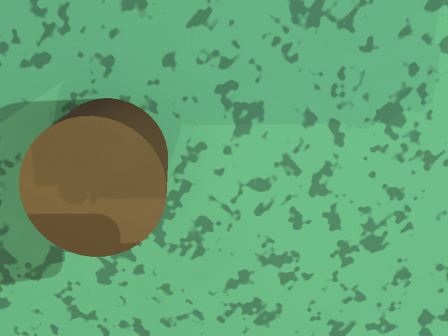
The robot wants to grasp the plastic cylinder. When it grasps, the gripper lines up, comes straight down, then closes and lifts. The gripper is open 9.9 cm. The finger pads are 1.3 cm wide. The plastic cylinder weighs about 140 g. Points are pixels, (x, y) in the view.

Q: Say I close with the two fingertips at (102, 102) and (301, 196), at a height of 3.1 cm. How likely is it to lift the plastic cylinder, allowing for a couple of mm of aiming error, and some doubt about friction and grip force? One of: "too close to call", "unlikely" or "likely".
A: unlikely
